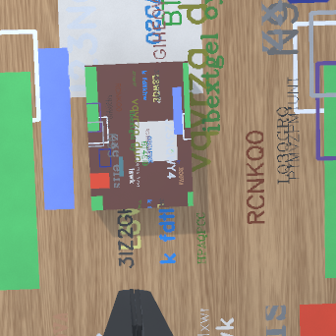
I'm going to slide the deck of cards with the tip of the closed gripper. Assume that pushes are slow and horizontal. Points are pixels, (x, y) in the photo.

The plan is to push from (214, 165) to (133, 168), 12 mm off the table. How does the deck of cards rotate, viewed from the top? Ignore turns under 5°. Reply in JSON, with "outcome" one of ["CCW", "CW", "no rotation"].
{"outcome": "CW"}
